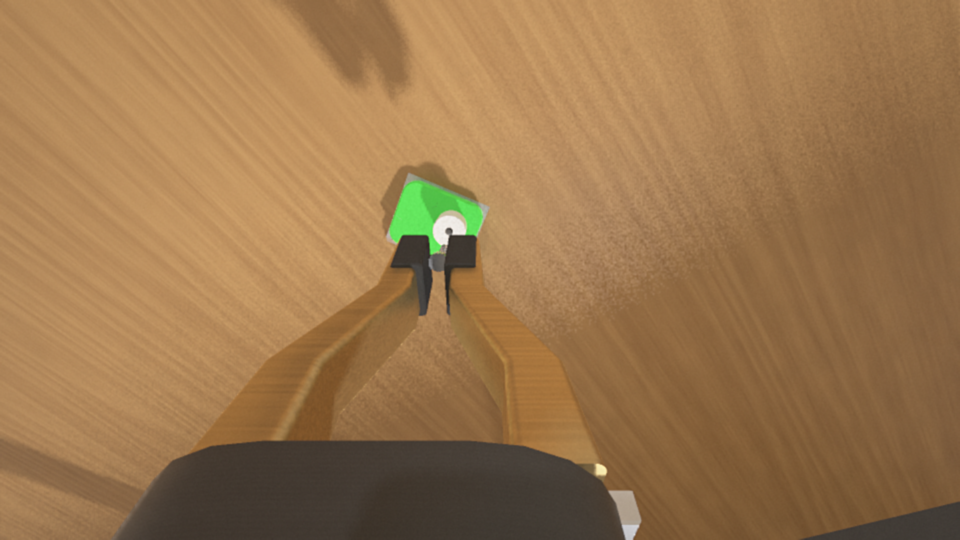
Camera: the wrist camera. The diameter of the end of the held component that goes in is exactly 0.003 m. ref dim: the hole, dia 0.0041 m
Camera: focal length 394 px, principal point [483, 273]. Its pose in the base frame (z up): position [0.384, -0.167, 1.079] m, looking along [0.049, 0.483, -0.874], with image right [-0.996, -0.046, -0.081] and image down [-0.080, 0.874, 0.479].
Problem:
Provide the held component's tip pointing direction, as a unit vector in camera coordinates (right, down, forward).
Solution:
[0.00, -0.31, 0.95]

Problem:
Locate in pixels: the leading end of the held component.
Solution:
[444, 247]

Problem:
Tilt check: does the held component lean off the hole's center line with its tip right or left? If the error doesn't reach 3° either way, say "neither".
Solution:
neither

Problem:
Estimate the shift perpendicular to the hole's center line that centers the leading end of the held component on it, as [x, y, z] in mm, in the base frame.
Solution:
[0.9, 0.1, 0.1]

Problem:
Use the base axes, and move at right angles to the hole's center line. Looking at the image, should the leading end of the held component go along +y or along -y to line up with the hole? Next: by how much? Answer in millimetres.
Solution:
+y, 0.1 mm

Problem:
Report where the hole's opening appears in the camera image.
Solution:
[449, 231]

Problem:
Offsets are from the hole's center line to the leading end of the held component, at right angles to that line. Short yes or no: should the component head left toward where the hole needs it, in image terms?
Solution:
Yes

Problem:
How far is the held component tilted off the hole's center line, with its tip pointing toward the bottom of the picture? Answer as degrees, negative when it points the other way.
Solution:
0

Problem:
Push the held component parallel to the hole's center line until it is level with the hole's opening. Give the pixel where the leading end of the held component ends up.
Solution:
[450, 231]

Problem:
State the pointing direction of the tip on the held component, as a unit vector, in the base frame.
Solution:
[0.07, 0.19, -0.98]

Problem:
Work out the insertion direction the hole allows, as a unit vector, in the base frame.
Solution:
[0.07, 0.19, -0.98]

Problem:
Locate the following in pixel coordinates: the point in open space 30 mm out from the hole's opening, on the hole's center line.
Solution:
[442, 245]

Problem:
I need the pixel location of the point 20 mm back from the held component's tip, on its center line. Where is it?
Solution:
[439, 260]
